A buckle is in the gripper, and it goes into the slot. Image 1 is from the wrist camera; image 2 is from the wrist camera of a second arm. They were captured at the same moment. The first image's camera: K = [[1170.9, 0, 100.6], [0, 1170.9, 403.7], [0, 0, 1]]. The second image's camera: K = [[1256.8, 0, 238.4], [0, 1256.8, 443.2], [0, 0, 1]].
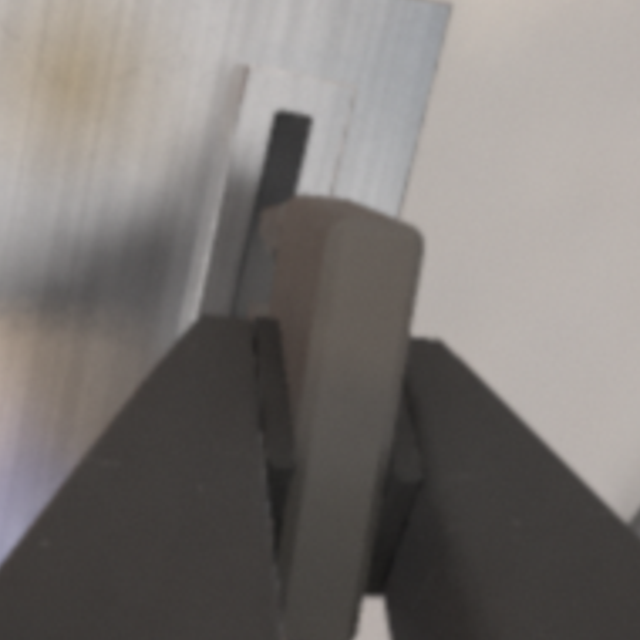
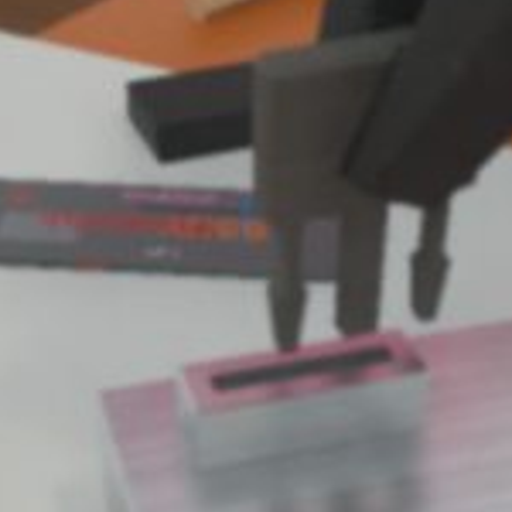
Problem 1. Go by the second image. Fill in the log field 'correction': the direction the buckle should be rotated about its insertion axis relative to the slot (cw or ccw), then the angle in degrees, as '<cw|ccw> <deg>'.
cw 5
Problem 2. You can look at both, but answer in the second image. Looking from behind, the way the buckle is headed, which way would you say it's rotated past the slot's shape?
Counterclockwise.
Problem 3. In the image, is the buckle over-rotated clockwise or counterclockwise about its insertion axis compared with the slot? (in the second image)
counterclockwise
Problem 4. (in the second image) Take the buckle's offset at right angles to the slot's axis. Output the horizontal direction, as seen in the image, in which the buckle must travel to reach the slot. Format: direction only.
left
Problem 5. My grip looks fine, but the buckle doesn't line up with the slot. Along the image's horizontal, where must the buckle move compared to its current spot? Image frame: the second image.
To the left of it.
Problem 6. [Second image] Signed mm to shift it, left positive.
8.0 mm
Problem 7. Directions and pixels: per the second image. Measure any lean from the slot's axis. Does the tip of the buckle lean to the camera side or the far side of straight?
It leans to the far side, by 2°.
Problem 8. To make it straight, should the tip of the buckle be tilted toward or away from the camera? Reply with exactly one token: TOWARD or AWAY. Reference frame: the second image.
TOWARD
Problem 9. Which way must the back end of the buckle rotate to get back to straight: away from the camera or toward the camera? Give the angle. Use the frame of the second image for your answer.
Away from the camera, 2°
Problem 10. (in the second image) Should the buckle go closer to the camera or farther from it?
Closer
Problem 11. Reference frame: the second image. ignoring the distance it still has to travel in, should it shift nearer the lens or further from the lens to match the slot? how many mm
nearer the lens, 4.1 mm
